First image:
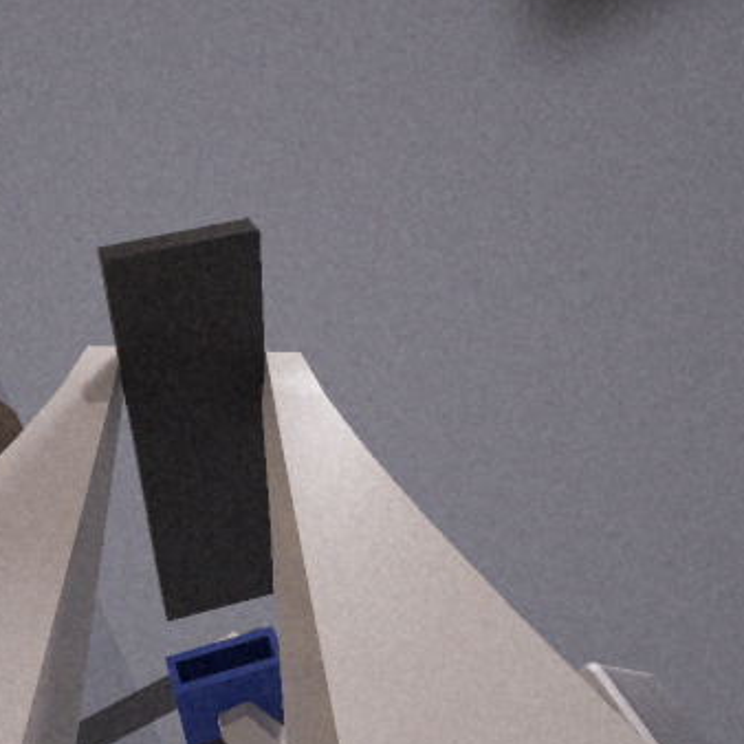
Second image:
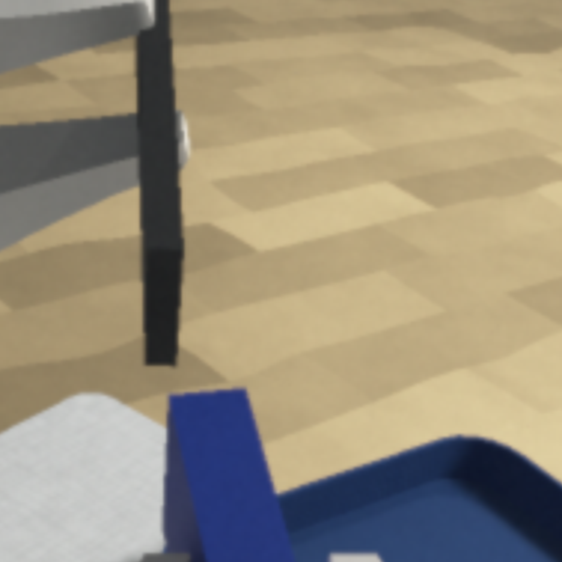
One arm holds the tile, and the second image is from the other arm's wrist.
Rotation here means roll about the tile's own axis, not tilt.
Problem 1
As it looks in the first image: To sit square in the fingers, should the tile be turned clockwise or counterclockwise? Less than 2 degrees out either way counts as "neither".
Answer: clockwise
